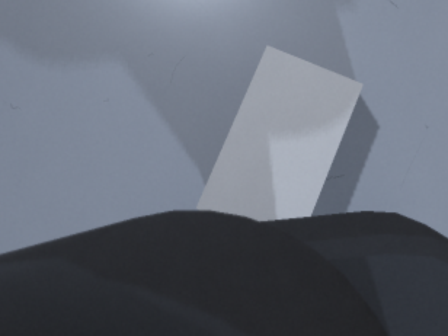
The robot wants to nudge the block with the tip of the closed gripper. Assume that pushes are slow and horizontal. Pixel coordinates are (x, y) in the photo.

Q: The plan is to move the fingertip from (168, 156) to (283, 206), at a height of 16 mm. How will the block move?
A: It slides, and turns counterclockwise by about 45° (seen from above).
